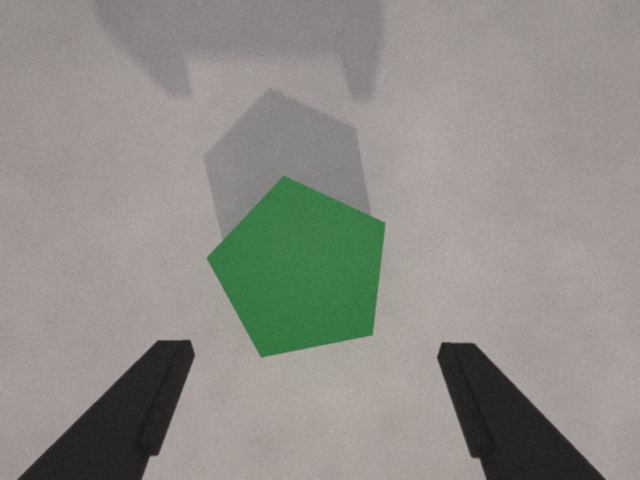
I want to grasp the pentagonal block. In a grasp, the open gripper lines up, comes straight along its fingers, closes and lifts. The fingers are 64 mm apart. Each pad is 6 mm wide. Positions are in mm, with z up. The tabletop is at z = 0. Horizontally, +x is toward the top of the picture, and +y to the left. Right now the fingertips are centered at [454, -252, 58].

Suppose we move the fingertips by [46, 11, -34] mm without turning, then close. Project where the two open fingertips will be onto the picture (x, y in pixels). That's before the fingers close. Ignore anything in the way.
[199, 192] and [374, 194]

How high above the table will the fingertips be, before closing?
24 mm

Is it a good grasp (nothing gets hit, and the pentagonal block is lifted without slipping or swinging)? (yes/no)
no
